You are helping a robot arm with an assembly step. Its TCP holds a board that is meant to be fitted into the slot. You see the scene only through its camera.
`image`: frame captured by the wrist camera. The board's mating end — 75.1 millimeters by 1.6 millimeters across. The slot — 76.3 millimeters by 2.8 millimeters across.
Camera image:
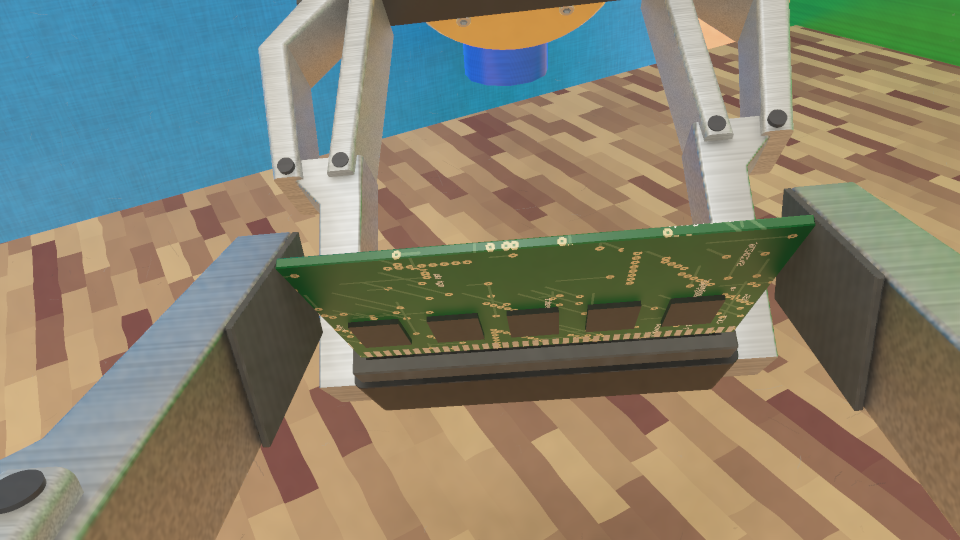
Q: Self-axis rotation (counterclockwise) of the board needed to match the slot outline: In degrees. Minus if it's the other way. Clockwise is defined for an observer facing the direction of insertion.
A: 0.0
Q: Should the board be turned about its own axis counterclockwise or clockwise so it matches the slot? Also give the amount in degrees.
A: 0.0°
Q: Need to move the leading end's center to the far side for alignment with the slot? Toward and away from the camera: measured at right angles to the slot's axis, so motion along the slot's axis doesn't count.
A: Yes
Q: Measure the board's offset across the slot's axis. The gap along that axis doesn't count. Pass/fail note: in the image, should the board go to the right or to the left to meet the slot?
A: To the left
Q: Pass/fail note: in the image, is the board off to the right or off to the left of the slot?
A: Off to the right
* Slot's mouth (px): [539, 341]
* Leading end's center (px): [543, 341]
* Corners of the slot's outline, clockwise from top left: [368, 347], [717, 322], [719, 335], [368, 360]
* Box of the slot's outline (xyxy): [368, 322, 719, 360]
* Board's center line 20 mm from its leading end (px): [541, 308]
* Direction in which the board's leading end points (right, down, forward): [0.10, 0.38, 0.92]
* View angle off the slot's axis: 16.8°
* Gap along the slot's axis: 8.5 mm
